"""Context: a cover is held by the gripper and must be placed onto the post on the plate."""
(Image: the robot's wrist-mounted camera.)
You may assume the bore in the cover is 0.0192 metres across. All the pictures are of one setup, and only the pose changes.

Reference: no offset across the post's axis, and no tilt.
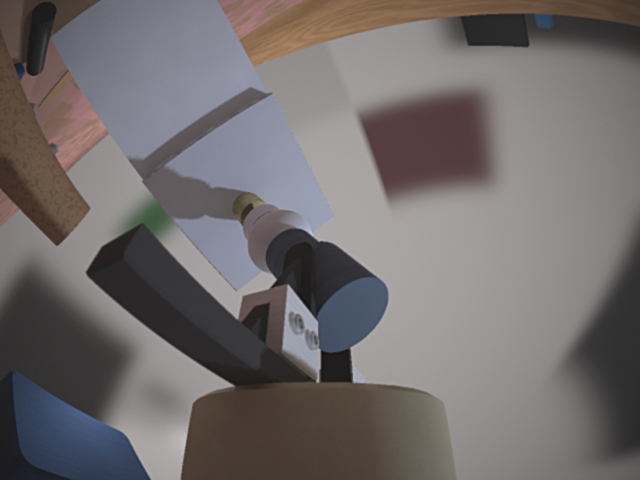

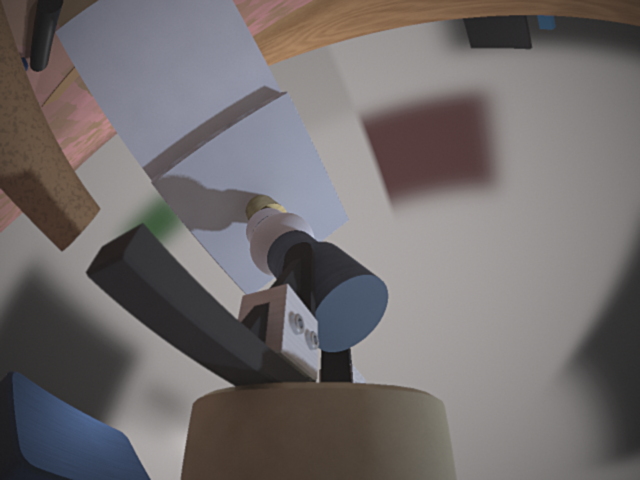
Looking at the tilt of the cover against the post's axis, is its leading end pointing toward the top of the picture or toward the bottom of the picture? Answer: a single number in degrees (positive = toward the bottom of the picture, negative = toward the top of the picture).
2
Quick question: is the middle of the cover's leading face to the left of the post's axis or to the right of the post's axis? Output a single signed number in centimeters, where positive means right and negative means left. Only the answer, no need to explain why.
-0.39
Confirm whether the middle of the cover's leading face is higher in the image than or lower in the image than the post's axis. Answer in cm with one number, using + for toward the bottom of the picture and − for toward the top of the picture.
0.30
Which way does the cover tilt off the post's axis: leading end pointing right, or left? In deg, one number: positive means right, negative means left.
1
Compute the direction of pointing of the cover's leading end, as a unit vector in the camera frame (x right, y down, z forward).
[-0.48, -0.38, 0.79]
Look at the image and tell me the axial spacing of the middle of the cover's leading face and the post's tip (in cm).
0.30 cm

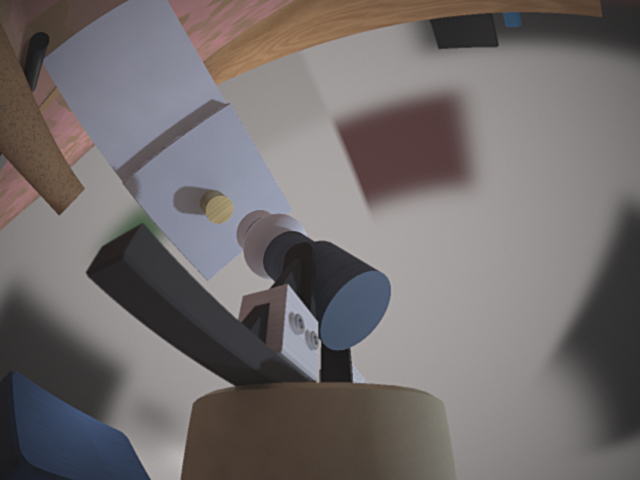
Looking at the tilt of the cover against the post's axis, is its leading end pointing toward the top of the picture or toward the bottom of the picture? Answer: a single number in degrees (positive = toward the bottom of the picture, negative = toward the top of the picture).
0
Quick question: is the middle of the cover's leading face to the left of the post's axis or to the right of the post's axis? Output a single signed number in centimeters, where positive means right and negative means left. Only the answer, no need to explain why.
0.68
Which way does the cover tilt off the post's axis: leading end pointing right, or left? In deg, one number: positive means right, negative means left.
0
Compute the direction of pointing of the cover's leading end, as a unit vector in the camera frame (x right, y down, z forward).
[-0.56, -0.35, 0.75]
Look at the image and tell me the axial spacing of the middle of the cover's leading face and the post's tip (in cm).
4.59 cm
